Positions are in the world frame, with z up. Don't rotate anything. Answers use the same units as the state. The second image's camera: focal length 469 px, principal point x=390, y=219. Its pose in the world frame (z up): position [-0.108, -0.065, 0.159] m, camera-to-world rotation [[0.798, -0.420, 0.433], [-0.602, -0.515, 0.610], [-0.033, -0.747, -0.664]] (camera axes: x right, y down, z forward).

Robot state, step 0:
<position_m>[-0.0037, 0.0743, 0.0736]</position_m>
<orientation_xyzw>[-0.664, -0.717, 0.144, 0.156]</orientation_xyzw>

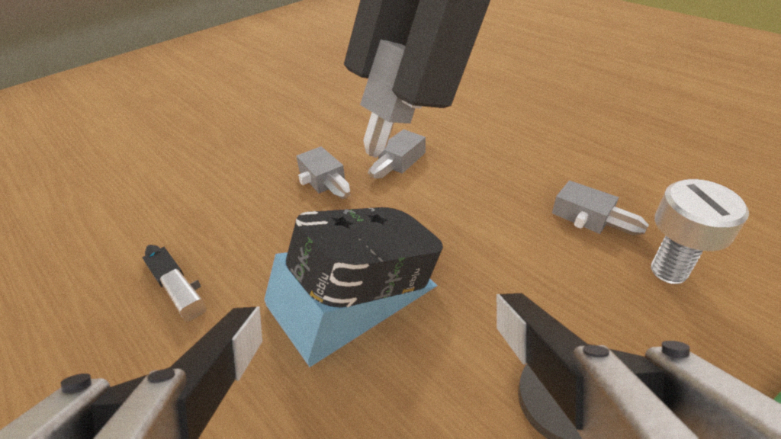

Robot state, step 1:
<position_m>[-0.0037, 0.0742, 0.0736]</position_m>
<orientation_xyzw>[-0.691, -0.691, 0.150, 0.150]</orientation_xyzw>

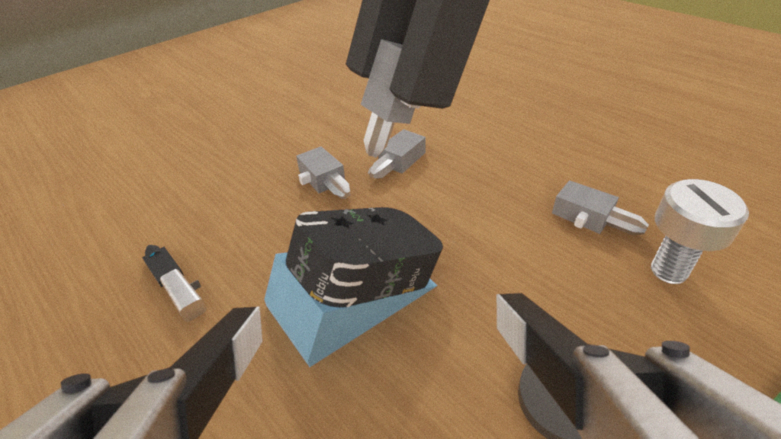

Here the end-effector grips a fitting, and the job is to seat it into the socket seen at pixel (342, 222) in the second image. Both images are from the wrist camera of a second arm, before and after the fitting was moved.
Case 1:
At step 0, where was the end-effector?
[-0.0037, 0.0743, 0.0736]
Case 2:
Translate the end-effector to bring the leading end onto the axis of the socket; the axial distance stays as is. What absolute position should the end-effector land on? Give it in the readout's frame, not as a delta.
[-0.0121, 0.0691, 0.0775]
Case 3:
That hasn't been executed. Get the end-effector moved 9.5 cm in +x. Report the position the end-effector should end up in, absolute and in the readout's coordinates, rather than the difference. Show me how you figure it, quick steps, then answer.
Now at [-0.0037, 0.0742, 0.0736]
Move by [0.0950, 0.0000, 0.0000]
x: -0.0037 + 0.0950 = 0.0913
y: 0.0742 + 0.0000 = 0.0742
z: 0.0736 + 0.0000 = 0.0736
So: [0.0913, 0.0742, 0.0736]
